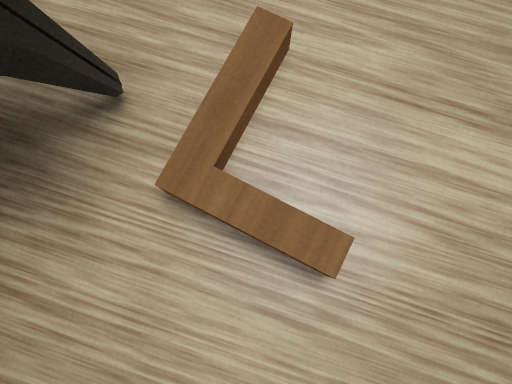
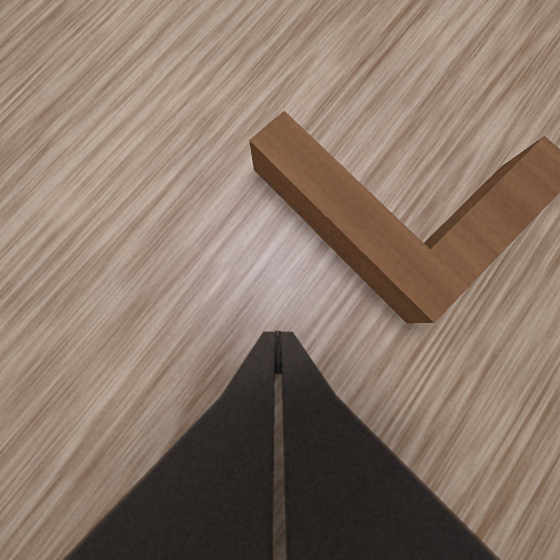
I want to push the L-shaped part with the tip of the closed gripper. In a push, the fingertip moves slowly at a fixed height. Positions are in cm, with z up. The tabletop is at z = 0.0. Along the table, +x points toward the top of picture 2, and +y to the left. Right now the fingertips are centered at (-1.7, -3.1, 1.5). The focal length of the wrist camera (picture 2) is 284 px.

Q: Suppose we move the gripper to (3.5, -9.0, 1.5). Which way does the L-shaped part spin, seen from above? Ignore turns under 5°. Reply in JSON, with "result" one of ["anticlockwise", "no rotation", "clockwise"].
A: {"result": "no rotation"}
